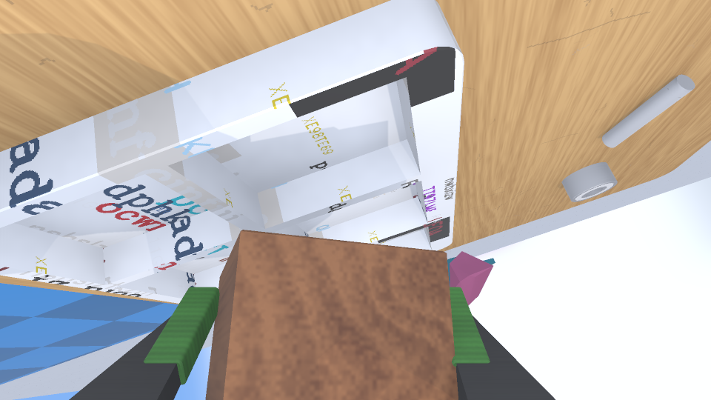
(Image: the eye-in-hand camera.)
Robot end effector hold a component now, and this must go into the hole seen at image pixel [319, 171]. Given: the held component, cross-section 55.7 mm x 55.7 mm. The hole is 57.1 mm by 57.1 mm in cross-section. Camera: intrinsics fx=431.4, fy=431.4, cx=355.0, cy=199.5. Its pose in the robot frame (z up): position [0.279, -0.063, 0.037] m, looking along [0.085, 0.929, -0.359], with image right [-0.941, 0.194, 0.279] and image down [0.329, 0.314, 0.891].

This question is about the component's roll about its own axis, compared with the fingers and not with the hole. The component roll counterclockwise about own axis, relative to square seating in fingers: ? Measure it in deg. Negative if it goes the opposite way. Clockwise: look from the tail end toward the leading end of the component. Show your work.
Across its leading end, its midline runs from (228, 256) to (401, 271)
Square in the fingers, that would run from (231, 264) to (410, 264)
So it's rolled about 21° clockwise
Answer: -21
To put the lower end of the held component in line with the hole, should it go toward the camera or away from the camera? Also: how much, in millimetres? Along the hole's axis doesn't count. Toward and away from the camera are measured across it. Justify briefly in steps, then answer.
Leading end at (320, 264), hole at (319, 171)
Gap along the axis ≈ 20.7 mm
Pushed straight in, it lands at (305, 204)
Its miss has a component of 28.8 px away from the camera
Scale that way ≈ 1.33 px/mm
Offset = 28.8 / 1.33 = 21.7 mm
Answer: Toward, 21.7 mm
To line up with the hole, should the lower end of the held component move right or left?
Right
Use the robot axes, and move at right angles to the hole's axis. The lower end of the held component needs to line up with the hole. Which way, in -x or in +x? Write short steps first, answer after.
Move right ≈ 6.8 mm, along [-0.98, 0.19, 0.00]
Move away from the camera ≈ -21.6 mm, along [0.19, 0.98, 0.00]
x: 6.8 × -0.98 + -21.6 × 0.19 = -10.8 mm
Answer: -x
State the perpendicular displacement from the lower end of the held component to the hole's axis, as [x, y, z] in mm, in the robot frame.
[-10.8, -19.9, 0.0]
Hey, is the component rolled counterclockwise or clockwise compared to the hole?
Clockwise
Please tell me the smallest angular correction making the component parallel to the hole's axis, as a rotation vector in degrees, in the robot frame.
[-3, -16, 0]
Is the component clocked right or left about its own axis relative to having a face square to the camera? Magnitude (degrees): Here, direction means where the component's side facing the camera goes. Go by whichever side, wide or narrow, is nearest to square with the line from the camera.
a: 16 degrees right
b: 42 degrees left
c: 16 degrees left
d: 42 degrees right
a
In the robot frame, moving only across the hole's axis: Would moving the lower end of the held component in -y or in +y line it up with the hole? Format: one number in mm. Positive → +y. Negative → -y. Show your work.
Move right ≈ 6.8 mm, along [-0.98, 0.19, 0.00]
Move away from the camera ≈ -21.6 mm, along [0.19, 0.98, 0.00]
y: 6.8 × 0.19 + -21.6 × 0.98 = -19.9 mm
Answer: -19.9
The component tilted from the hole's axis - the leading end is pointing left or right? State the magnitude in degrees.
Right, 16 degrees
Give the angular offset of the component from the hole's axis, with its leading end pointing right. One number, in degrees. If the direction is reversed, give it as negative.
16
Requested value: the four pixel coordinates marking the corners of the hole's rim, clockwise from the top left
(167, 165), (406, 77), (420, 174), (265, 228)
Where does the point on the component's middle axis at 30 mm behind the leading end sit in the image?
(317, 368)
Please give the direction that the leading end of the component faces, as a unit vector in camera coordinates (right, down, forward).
[0.00, -0.93, 0.37]
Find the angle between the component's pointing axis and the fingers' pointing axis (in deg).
45 degrees
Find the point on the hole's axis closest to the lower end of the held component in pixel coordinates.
(338, 238)
